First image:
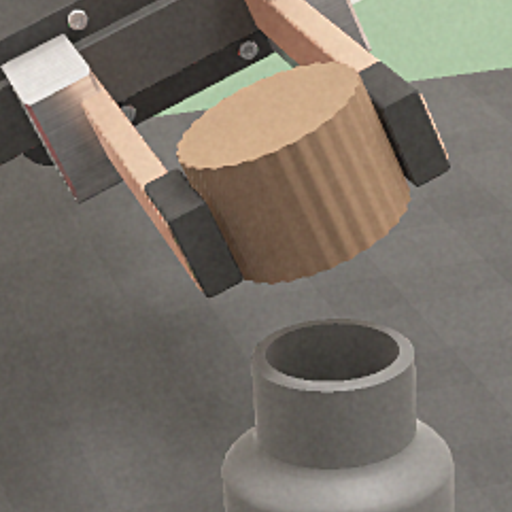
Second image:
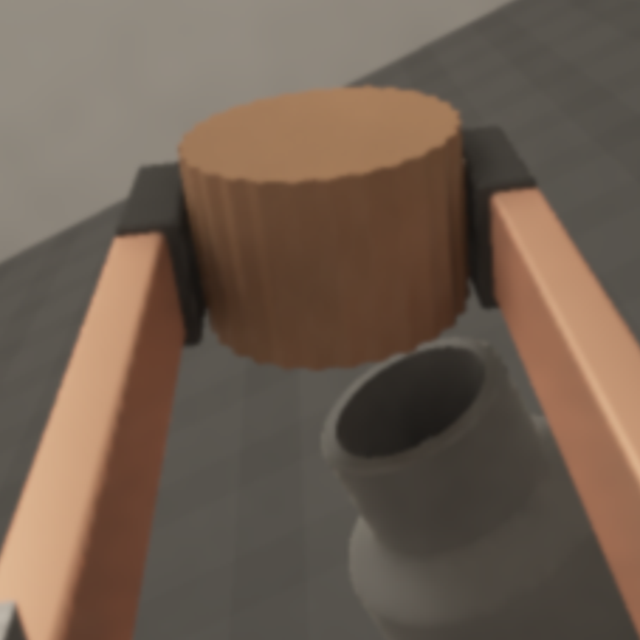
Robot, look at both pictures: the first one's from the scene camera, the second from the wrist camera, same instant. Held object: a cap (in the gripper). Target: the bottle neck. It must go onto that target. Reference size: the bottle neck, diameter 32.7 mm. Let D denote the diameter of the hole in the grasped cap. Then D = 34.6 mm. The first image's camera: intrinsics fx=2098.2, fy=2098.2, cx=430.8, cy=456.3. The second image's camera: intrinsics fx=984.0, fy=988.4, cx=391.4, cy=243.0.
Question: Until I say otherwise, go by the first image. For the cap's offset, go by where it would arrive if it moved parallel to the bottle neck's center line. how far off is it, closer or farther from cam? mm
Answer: farther, 6.3 mm

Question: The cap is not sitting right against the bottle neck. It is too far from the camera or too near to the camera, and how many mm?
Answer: Too far from the camera, by 6.3 mm.

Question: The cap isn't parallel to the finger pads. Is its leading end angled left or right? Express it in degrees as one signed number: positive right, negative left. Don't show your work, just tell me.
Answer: 0.0

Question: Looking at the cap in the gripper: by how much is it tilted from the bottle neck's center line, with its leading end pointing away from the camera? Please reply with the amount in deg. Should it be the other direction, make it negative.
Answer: 3.5

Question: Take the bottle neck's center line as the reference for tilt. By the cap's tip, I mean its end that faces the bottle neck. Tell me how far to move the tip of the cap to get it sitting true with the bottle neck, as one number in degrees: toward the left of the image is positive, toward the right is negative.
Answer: 20.8°

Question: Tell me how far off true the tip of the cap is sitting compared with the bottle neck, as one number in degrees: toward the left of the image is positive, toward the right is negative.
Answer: -20.8°

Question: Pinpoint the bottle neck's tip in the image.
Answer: (332, 351)

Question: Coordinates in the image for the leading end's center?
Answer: (321, 228)

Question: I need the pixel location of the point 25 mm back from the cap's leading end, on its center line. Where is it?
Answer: (269, 119)

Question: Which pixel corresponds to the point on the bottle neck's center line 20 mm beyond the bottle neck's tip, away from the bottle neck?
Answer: (328, 259)

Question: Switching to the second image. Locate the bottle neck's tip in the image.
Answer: (409, 399)

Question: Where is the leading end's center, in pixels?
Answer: (339, 299)

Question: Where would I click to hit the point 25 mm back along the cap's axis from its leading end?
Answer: (320, 136)

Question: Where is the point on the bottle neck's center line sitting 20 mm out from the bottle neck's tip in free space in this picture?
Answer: (353, 300)

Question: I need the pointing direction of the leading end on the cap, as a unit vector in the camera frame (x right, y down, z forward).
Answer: [0.08, 0.90, 0.43]

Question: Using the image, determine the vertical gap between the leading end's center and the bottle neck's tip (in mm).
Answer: 24.0 mm

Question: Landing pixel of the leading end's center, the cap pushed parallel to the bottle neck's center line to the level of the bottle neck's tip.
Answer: (409, 422)

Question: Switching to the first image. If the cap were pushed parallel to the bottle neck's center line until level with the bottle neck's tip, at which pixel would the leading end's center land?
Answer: (326, 338)
